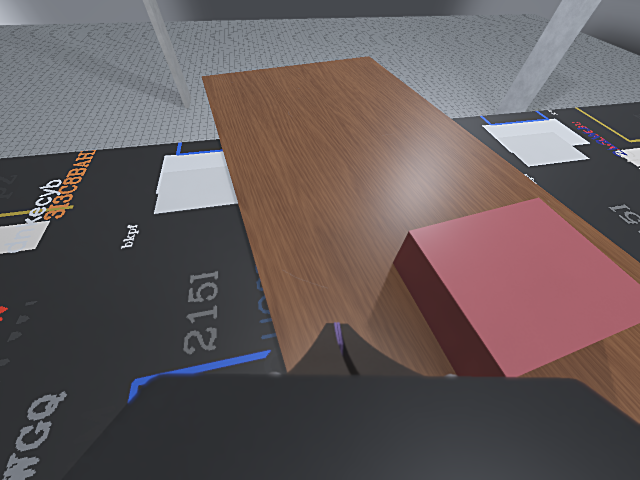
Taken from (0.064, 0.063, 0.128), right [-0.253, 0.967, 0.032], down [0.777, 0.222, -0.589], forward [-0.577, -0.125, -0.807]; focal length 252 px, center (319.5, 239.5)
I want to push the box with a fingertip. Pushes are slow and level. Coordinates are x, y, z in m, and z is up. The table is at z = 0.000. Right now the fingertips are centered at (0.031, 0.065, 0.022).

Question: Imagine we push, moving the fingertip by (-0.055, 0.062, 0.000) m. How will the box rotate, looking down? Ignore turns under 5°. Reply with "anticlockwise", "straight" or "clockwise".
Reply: clockwise

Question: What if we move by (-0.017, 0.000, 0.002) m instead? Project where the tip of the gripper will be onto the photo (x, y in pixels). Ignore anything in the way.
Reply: (345, 290)
